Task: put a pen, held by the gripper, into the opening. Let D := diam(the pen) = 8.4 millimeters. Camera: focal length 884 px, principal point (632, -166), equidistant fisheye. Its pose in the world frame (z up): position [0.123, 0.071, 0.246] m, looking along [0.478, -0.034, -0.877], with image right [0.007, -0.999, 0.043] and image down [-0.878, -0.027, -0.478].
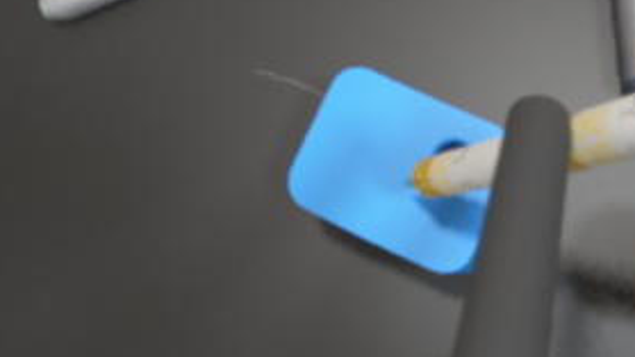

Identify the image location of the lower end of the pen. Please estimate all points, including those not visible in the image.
(405, 183)
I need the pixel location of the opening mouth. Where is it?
(453, 160)
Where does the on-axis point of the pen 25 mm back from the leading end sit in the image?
(446, 174)
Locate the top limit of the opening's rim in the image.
(454, 140)
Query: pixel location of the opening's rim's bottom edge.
(452, 179)
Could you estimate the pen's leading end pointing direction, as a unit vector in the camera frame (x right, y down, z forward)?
[-0.54, 0.41, 0.73]
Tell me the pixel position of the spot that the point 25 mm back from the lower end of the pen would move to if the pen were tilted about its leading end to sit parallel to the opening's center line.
(379, 169)
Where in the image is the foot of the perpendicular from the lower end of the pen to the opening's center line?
(445, 153)
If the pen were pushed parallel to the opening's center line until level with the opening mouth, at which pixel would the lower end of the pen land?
(415, 188)
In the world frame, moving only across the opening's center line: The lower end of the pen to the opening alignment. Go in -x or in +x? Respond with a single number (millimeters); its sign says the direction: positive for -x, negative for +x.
-7.4
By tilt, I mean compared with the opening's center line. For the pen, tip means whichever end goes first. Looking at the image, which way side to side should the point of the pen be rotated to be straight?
Right
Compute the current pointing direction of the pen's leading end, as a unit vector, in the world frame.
[-0.02, 0.50, -0.86]
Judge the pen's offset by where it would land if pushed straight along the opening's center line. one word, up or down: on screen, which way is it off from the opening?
down
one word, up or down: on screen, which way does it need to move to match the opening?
up
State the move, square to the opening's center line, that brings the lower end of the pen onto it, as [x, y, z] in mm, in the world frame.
[7.4, -8.5, 0.0]
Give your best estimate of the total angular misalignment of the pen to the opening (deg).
30
